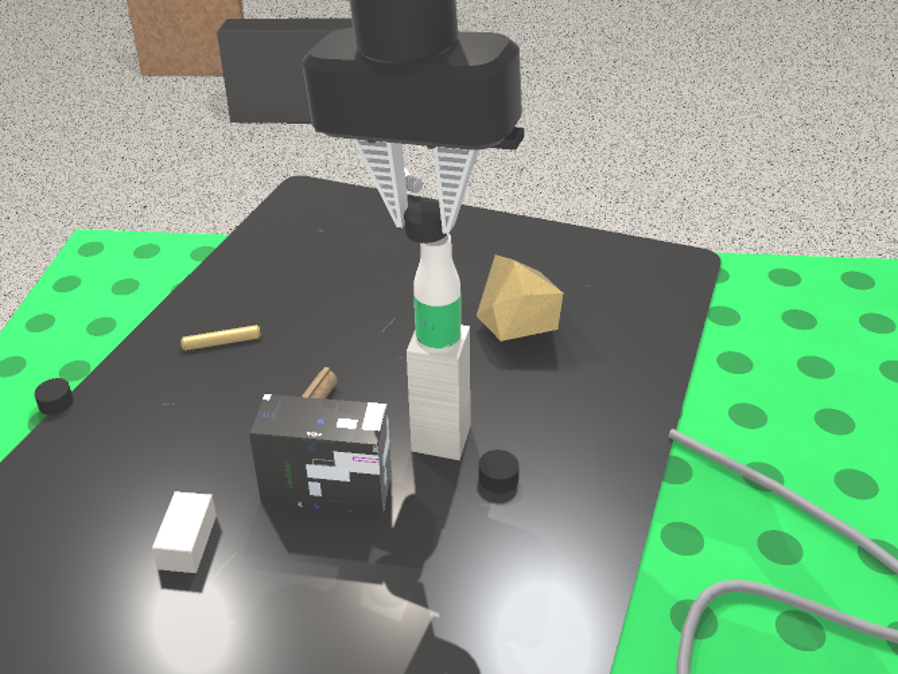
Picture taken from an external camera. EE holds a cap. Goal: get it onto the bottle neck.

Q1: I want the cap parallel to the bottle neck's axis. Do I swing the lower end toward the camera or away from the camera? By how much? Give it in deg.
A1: away, 1°
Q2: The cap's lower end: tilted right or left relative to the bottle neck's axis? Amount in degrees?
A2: right, 3°
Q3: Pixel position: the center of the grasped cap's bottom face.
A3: (427, 231)
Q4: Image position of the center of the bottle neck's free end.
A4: (435, 238)
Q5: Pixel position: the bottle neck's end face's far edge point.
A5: (435, 229)
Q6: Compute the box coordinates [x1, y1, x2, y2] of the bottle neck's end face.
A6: [420, 229, 451, 246]
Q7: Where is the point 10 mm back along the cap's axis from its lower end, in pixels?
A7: (425, 217)
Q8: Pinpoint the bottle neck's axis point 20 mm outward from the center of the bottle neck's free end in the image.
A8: (434, 208)
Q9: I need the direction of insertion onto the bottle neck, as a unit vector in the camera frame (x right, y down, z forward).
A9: [0.08, 0.85, 0.52]
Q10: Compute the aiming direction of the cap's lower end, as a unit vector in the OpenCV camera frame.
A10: [0.13, 0.86, 0.50]
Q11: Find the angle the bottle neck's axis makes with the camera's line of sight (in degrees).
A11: 56°
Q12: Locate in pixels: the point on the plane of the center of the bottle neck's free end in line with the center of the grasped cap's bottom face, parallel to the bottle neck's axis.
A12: (427, 236)
